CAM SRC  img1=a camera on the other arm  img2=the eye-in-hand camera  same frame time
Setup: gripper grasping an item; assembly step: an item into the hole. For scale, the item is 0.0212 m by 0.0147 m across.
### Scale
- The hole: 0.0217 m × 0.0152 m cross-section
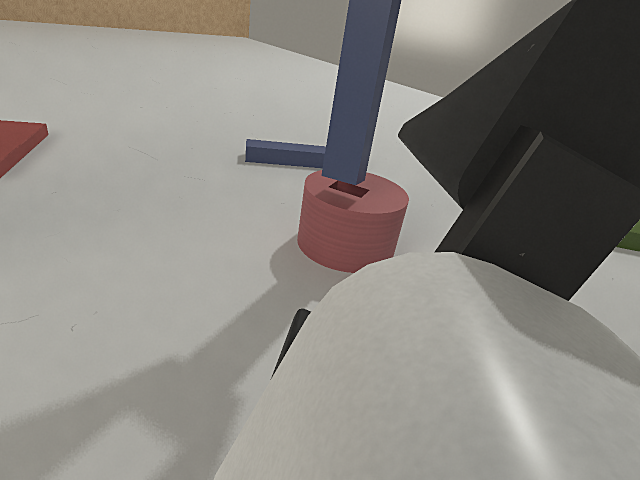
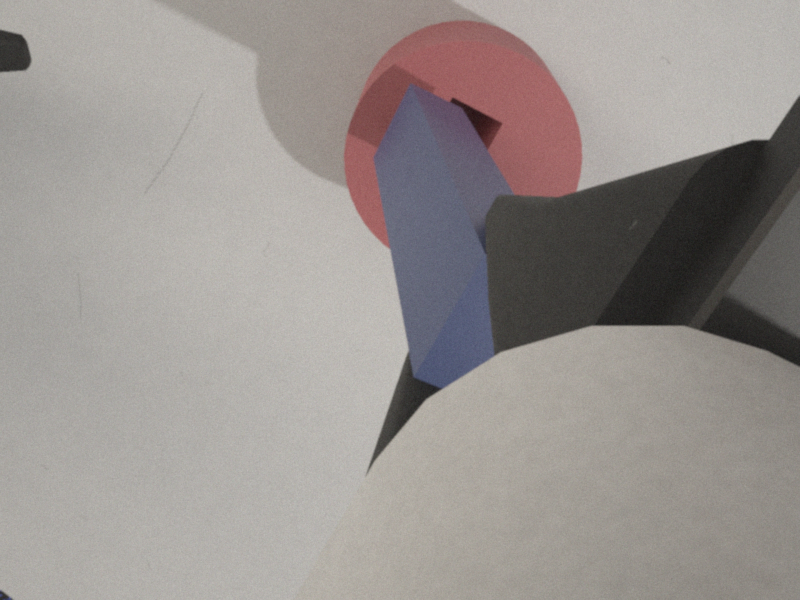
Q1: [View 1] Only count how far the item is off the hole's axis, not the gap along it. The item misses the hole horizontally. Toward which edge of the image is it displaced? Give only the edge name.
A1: left
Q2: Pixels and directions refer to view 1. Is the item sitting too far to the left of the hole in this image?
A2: Yes
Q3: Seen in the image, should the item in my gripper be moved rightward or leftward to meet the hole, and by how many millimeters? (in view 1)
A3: Rightward, 5 mm
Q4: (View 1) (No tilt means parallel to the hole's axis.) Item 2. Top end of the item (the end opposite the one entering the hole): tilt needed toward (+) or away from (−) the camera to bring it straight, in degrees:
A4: 7.0°
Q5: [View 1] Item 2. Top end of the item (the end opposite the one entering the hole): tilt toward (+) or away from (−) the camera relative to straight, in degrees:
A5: -7.0°
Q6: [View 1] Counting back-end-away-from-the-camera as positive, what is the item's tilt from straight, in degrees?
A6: 7.0 degrees
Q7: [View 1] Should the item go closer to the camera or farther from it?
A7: Farther
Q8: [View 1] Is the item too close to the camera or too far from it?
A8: Too close
